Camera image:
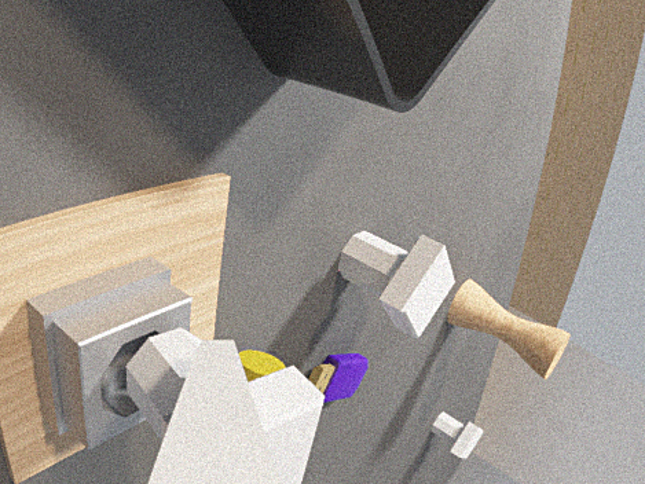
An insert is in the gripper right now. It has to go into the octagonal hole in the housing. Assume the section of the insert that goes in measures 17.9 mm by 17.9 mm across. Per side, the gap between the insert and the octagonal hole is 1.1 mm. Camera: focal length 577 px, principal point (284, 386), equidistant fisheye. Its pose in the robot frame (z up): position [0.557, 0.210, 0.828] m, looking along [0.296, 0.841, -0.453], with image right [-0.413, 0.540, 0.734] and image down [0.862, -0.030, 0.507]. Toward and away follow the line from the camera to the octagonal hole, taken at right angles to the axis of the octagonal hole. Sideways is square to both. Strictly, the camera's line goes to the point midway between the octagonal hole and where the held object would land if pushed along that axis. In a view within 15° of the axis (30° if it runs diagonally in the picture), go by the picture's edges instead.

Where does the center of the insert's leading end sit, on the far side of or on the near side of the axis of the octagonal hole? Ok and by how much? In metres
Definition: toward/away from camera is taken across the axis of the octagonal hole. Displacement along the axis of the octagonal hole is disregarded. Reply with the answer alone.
far side, 0.0007 m

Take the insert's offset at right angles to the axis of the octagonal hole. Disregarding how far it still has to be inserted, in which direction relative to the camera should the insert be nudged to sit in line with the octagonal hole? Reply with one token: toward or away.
toward
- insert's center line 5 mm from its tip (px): (175, 380)

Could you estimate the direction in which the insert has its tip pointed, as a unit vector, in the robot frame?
[-0.12, 0.15, -0.98]

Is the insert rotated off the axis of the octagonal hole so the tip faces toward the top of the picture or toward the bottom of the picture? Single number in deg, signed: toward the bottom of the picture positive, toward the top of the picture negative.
-10

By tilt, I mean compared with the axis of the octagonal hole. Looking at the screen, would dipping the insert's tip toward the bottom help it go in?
Yes
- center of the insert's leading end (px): (164, 366)

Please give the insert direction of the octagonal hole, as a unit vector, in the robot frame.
[0.00, 0.00, -1.00]
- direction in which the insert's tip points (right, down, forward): [-0.59, -0.61, 0.53]

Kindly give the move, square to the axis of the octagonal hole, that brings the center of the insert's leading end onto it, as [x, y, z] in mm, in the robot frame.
[4.1, -2.9, 0.0]
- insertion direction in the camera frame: [-0.73, -0.51, 0.45]
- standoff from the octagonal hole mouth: 0.0032 m

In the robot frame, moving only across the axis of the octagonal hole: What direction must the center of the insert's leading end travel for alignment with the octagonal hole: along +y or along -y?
-y
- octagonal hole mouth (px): (139, 375)

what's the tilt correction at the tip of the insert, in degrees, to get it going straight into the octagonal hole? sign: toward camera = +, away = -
+4°
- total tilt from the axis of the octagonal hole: 11°
